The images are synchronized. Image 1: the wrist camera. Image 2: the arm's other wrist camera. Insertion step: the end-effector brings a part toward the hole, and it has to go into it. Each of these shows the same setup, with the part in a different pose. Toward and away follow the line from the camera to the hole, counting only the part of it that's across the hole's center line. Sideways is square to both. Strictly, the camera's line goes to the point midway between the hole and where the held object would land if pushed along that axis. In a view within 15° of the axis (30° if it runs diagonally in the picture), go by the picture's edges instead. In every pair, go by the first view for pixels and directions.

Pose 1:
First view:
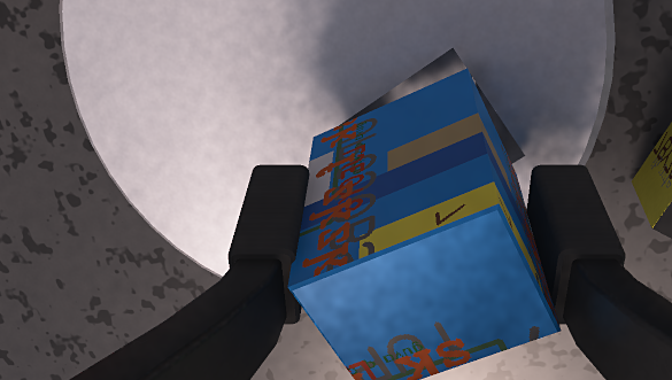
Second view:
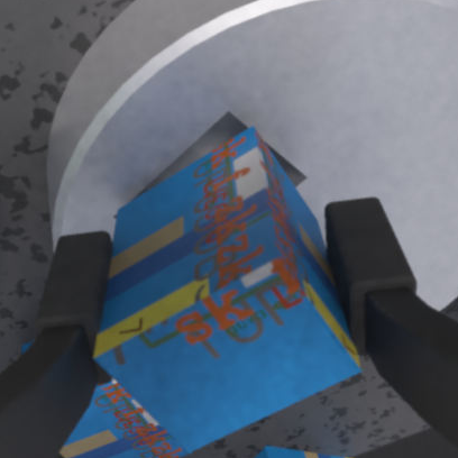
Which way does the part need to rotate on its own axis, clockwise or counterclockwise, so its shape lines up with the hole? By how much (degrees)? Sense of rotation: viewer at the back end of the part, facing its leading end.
Counterclockwise, 10 deg
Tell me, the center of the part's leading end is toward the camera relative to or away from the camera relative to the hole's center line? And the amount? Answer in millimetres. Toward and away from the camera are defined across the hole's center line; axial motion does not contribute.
Away, 0.1 mm

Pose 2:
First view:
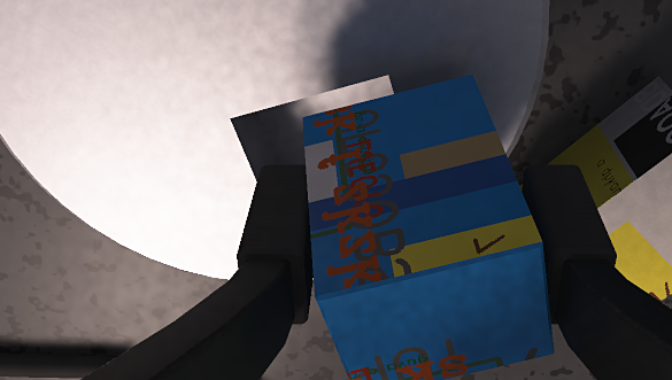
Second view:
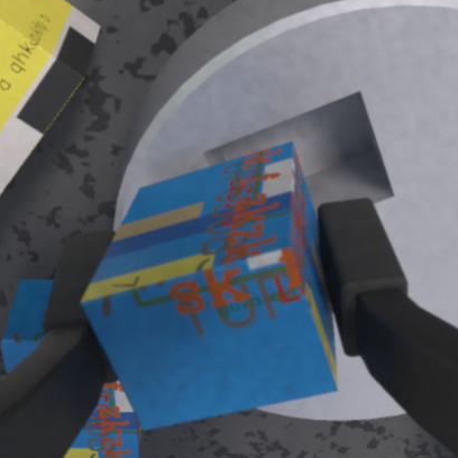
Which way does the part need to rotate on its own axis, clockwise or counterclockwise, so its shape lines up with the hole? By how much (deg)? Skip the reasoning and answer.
Counterclockwise, 3 deg
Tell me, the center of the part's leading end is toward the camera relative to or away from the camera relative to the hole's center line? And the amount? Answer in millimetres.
Toward, 4.3 mm

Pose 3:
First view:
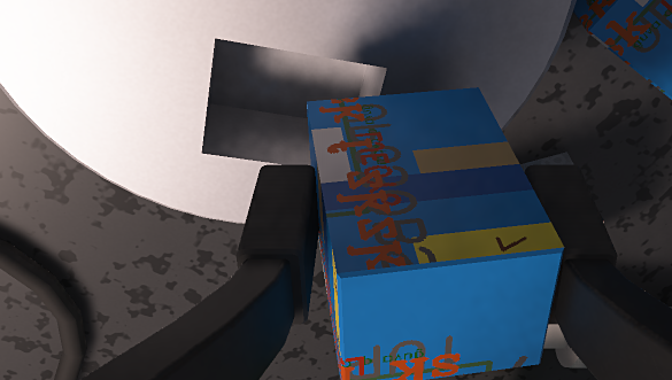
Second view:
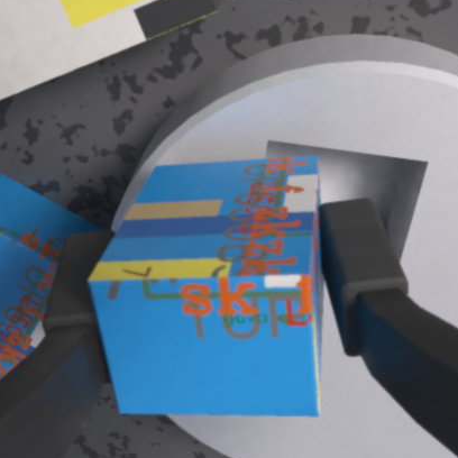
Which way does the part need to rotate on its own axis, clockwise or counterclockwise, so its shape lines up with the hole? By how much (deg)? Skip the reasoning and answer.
Clockwise, 14 deg
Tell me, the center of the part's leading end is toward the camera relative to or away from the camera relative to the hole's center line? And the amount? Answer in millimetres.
Away, 4.2 mm

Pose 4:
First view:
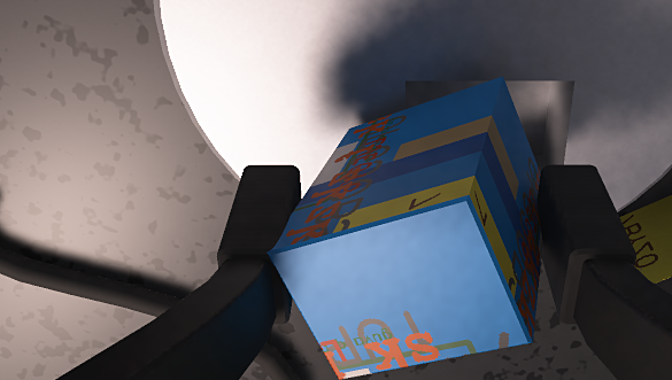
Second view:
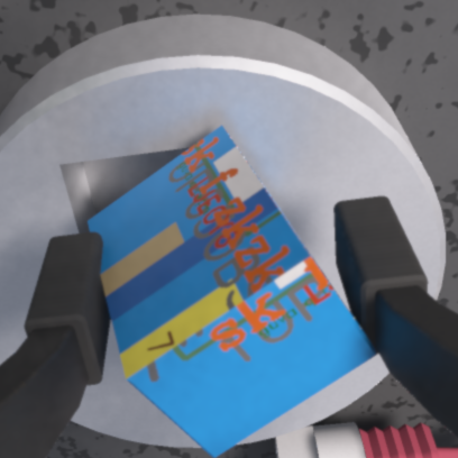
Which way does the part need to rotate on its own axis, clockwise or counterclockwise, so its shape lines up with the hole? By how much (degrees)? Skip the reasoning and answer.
Clockwise, 25 deg

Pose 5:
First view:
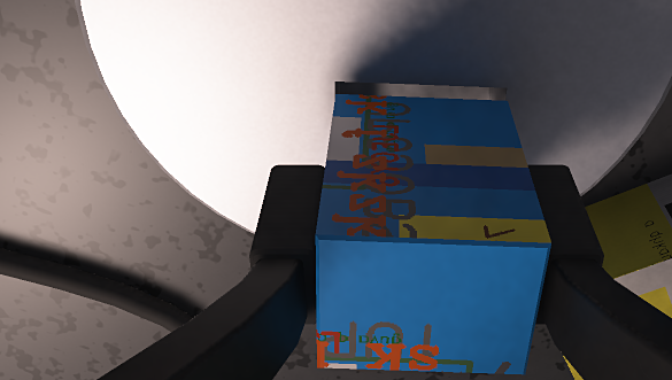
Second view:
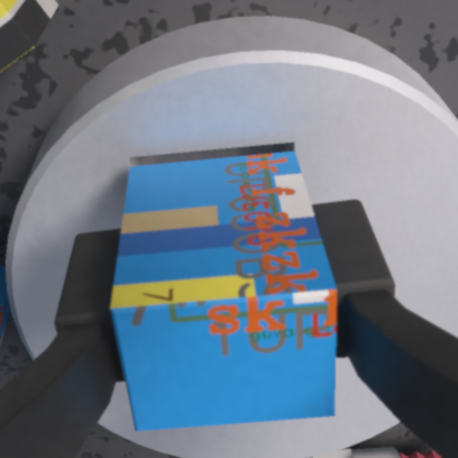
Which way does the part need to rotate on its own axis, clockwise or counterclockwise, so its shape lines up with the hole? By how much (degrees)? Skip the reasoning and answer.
0 deg
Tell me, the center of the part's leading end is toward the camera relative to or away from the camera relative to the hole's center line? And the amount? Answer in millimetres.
Away, 0.3 mm

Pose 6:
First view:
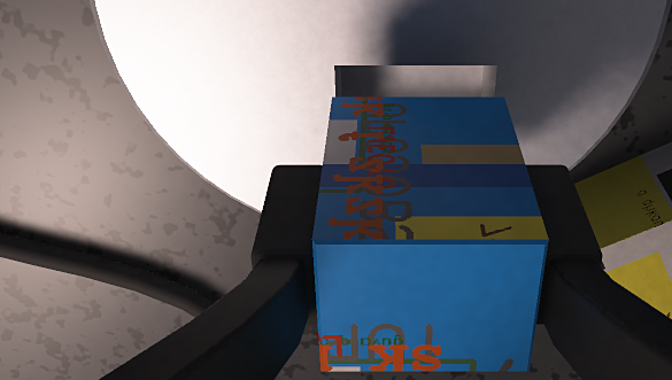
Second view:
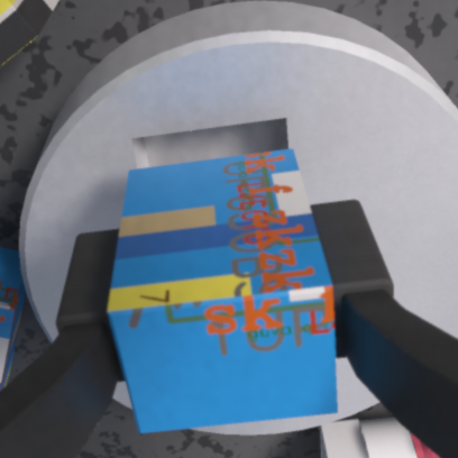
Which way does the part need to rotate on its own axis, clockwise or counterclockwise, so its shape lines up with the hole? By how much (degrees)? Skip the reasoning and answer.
0 deg
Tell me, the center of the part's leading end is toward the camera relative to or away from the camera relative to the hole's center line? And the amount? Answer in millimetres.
0.0 mm
